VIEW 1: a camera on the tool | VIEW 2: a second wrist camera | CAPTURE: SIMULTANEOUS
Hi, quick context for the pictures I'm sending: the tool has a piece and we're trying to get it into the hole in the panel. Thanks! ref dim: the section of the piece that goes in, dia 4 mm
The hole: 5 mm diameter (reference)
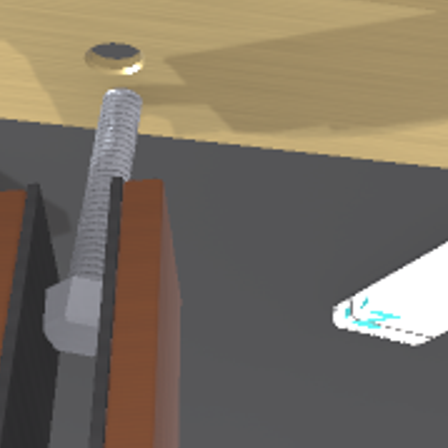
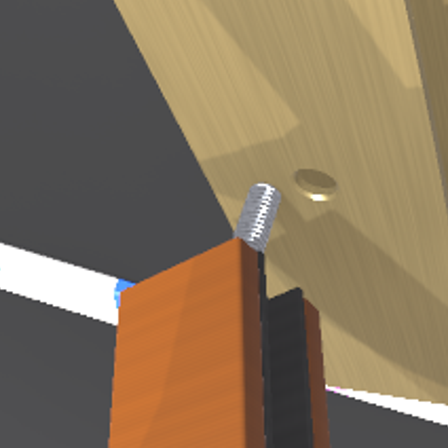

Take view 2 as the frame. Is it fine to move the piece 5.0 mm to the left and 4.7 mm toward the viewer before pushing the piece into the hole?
Not yet. That move goes the wrong way. Swing the piece's back end 8 degrees away from the viewer, pivoting on its leading end. Move the piece 5.0 mm to the right and 4.7 mm toward the viewer. Then slide it straight in.
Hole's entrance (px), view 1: [114, 59]
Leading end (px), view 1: [123, 99]
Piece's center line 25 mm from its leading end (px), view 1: [80, 333]
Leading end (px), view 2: [265, 193]
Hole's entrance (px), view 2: [314, 184]
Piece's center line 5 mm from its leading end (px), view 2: [254, 225]
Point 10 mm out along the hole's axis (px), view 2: [289, 258]
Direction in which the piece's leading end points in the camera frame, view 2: [0.26, -0.79, 0.55]
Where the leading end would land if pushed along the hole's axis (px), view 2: [266, 191]
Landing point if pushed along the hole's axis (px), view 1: [123, 95]
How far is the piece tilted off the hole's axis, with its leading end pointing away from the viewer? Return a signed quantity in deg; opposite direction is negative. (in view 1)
+6
